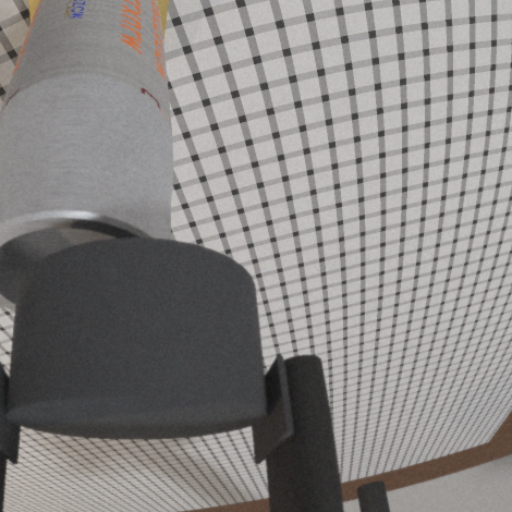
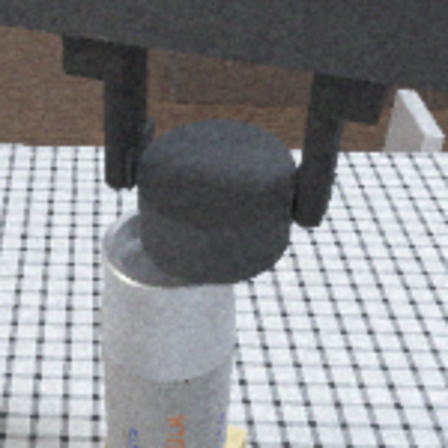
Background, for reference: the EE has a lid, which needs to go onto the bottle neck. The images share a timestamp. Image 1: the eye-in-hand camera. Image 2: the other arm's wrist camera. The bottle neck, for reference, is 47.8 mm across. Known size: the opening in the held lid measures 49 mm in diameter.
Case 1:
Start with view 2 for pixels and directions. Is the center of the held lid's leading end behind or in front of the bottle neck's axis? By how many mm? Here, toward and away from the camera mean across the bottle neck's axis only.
In front, 1 mm
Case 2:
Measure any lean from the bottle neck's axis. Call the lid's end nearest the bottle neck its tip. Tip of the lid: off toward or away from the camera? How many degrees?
Away, 5°
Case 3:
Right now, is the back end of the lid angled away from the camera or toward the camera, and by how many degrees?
Toward the camera, 5 degrees
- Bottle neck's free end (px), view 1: [70, 280]
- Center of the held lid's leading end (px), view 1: [136, 299]
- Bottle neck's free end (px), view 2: [168, 242]
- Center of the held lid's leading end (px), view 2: [214, 229]
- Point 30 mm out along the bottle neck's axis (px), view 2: [169, 174]
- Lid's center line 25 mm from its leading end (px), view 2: [215, 176]
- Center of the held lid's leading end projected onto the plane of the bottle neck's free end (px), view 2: [213, 245]
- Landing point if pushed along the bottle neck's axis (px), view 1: [136, 271]
